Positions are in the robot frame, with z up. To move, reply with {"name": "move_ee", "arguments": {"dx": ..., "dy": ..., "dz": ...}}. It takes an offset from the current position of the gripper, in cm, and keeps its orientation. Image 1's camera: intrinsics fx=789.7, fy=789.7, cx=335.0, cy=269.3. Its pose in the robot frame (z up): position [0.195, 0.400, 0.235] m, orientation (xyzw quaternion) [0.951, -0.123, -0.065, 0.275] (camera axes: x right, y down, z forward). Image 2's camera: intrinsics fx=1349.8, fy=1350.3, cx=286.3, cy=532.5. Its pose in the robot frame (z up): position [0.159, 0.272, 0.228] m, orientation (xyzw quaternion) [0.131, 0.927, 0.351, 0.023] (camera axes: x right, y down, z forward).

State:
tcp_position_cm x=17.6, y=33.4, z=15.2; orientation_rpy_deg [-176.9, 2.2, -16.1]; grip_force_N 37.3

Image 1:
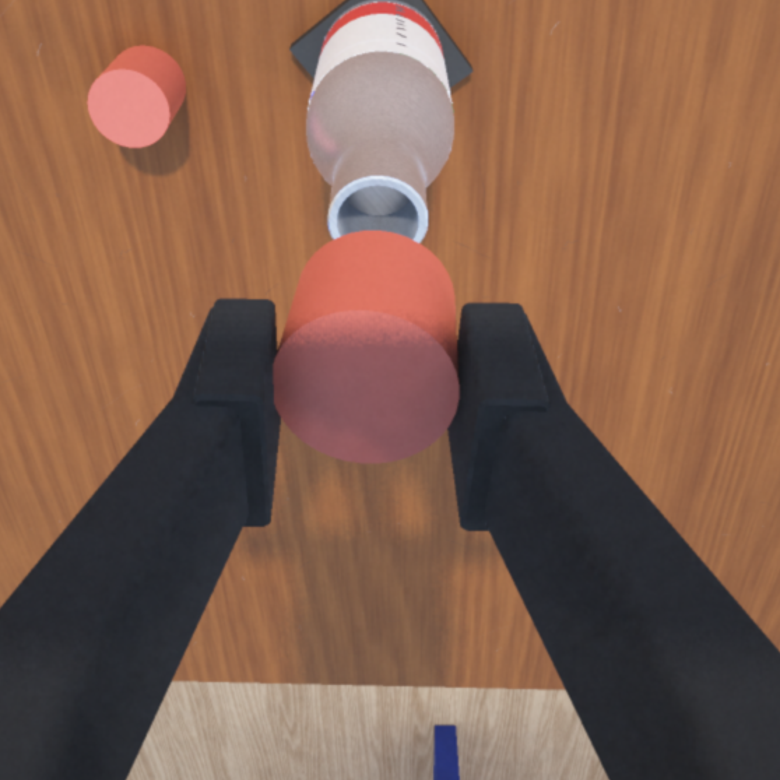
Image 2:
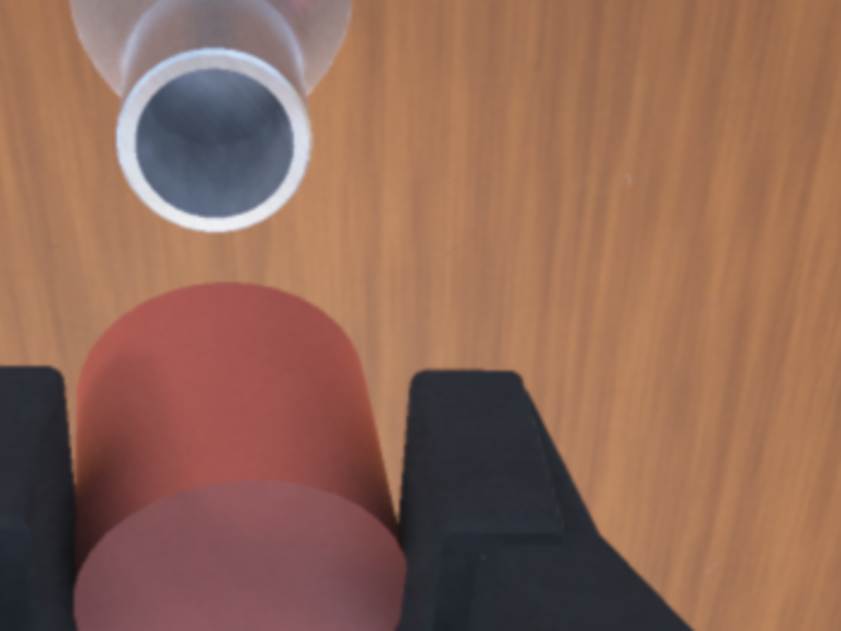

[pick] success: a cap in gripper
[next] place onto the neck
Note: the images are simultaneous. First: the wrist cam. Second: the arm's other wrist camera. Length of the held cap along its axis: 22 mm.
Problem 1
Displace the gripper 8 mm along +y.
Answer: {"name": "move_ee", "arguments": {"dx": 0.0, "dy": 0.8, "dz": 0.0}}
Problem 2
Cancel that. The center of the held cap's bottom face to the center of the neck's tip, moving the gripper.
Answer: {"name": "move_ee", "arguments": {"dx": -0.1, "dy": -0.6, "dz": -3.5}}
